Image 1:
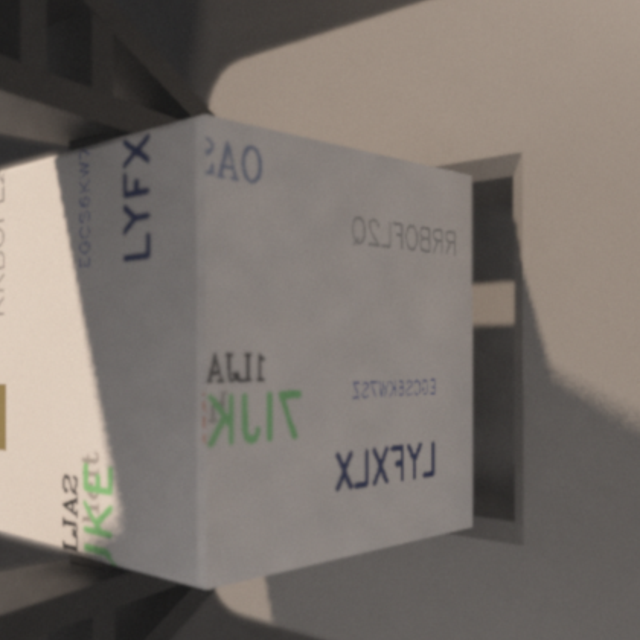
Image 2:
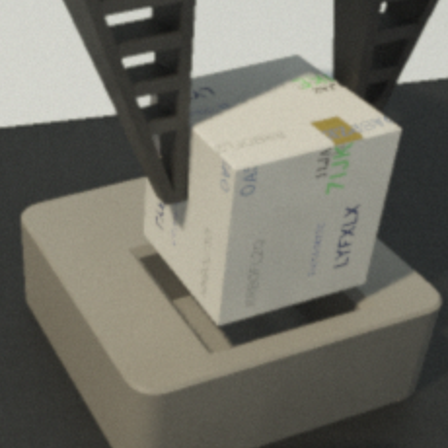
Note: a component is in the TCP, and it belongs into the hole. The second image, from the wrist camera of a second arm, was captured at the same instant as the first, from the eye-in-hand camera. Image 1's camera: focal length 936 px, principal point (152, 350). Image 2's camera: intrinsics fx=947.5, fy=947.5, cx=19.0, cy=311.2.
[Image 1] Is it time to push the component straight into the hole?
Yes. It's lined up and straight, so guide it straight in.
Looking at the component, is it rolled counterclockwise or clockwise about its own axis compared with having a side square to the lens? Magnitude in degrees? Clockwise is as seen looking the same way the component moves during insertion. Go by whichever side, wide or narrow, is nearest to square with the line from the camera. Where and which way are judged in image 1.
0°
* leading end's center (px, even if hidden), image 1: (334, 351)
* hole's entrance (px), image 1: (359, 349)
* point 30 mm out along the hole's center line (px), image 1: (180, 349)
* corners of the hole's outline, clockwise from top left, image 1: (246, 213), (504, 173), (505, 524), (247, 486)
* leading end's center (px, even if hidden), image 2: (249, 259)
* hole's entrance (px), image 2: (246, 275)
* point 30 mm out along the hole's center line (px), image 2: (260, 165)
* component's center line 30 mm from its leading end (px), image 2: (264, 146)
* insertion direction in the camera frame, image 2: [0.05, 0.76, 0.64]
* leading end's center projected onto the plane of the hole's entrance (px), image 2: (247, 275)
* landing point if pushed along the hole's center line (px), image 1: (359, 351)
